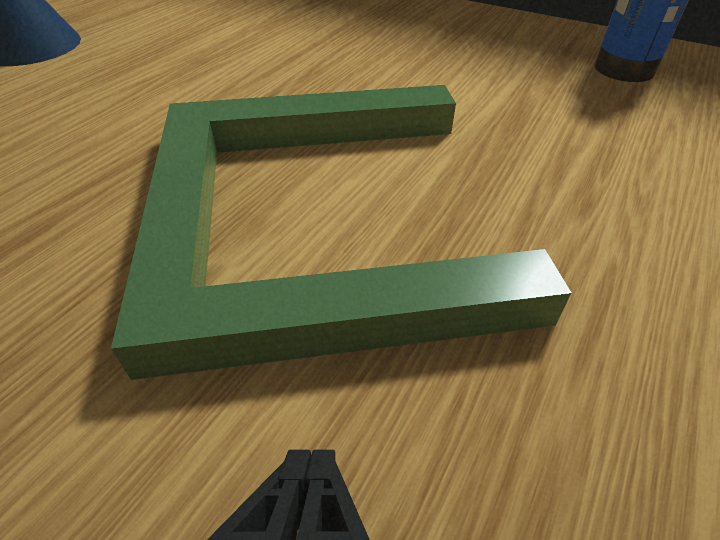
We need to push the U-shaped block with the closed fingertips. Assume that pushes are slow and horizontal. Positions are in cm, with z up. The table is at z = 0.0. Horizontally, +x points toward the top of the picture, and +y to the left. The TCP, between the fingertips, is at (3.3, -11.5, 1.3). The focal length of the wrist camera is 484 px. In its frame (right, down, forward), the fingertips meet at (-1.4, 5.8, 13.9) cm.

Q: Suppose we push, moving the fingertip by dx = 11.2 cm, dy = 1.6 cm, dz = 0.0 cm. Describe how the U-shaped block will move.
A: It slides along with almost no turn.

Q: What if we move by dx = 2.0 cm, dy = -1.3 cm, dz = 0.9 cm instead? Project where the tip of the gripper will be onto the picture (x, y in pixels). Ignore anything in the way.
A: (357, 395)

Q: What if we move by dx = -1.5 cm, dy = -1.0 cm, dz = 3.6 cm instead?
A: (344, 474)
